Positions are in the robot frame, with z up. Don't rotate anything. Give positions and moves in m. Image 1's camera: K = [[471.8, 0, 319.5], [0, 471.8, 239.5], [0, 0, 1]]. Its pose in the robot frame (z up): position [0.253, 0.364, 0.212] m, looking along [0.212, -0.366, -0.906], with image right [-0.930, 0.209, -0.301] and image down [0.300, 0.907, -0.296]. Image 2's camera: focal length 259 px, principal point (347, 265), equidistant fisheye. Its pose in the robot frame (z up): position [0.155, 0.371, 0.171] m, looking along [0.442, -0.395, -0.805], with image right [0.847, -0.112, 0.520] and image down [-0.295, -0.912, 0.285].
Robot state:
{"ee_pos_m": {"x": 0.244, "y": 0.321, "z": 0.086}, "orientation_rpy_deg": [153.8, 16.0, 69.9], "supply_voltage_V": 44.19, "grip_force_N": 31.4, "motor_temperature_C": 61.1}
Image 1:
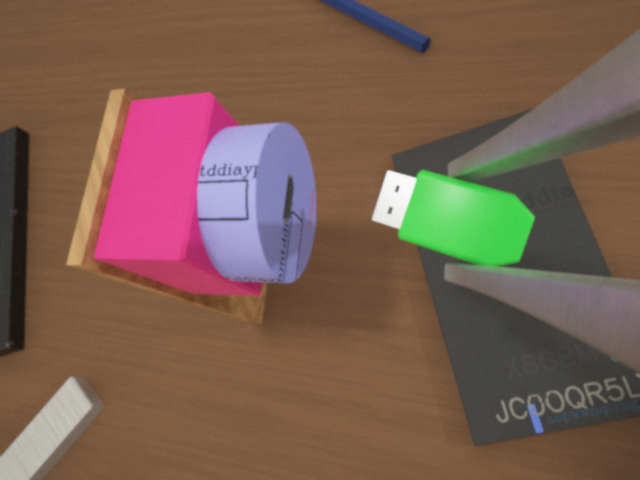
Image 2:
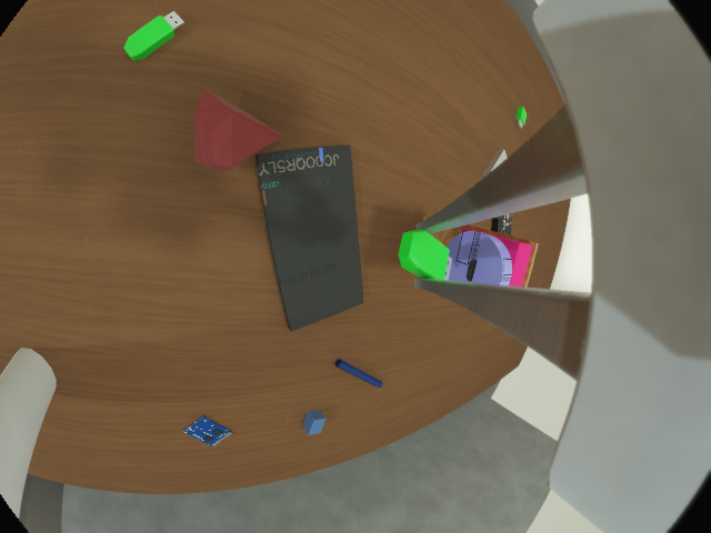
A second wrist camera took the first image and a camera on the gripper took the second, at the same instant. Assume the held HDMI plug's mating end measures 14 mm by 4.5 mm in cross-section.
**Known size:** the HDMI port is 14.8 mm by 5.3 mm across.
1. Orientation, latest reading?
[153.8, 16.0, 69.9]

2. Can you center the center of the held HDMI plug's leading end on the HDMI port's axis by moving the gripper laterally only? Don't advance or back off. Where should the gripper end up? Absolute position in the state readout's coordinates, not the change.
{"x": 0.244, "y": 0.321, "z": 0.086}
